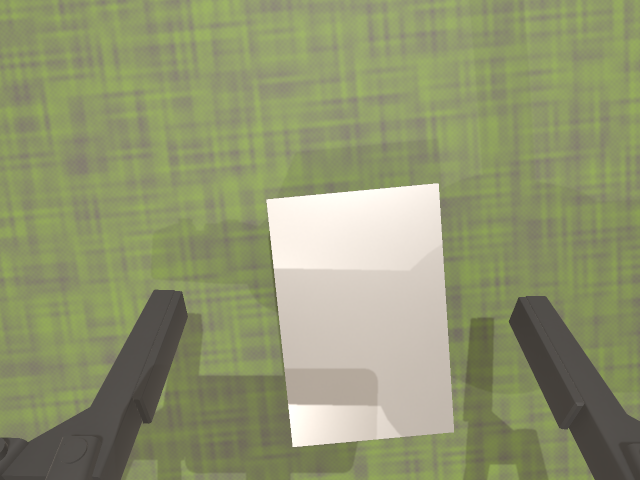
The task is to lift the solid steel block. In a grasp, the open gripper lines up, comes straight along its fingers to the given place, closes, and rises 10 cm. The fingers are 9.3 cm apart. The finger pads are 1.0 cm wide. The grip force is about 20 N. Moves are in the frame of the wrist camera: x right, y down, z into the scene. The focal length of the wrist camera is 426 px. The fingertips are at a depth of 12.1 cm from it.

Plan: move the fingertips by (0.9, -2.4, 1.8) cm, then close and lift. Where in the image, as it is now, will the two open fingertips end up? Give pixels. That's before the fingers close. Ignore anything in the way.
(231, 221) and (515, 226)

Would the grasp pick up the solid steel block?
Yes
